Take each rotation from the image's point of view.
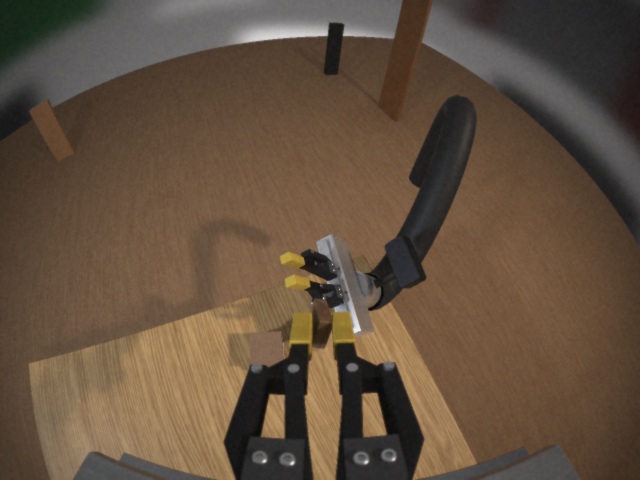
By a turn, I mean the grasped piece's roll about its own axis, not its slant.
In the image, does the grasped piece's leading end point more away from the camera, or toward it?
away
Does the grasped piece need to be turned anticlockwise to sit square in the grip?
yes
